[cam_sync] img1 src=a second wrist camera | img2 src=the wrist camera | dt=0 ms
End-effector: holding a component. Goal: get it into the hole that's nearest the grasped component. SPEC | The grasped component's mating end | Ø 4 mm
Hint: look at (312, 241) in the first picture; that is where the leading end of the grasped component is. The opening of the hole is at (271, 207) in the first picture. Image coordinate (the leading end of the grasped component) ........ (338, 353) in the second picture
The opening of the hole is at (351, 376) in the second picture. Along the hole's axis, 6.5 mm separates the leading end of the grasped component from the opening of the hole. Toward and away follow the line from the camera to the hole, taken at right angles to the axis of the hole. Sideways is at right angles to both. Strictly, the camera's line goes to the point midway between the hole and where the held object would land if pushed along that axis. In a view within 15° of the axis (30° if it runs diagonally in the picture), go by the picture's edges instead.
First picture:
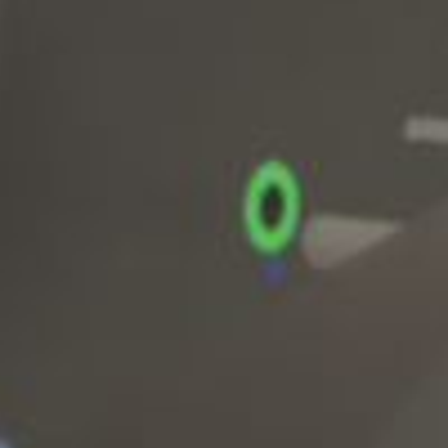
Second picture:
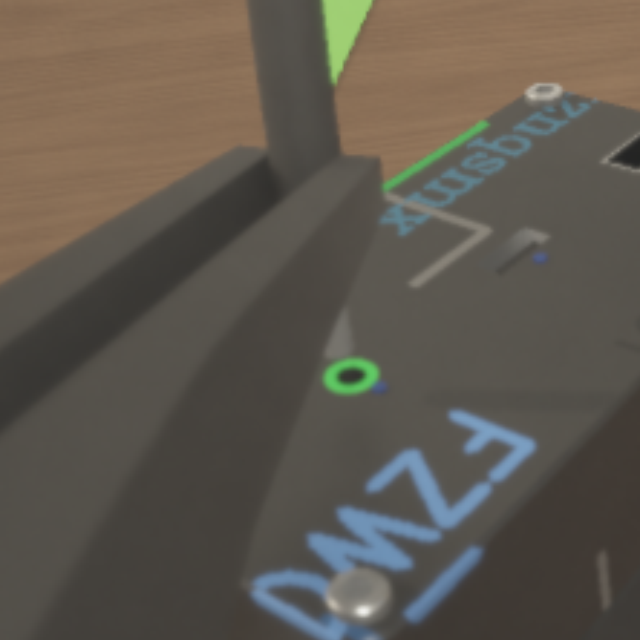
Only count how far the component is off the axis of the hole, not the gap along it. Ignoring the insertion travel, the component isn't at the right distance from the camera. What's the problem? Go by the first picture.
It's too close to the camera.
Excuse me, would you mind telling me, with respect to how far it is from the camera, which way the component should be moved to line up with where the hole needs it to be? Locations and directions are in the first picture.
Farther from the camera
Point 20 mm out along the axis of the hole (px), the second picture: (327, 244)
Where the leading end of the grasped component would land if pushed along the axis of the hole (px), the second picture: (346, 394)
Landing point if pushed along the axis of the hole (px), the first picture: (248, 233)
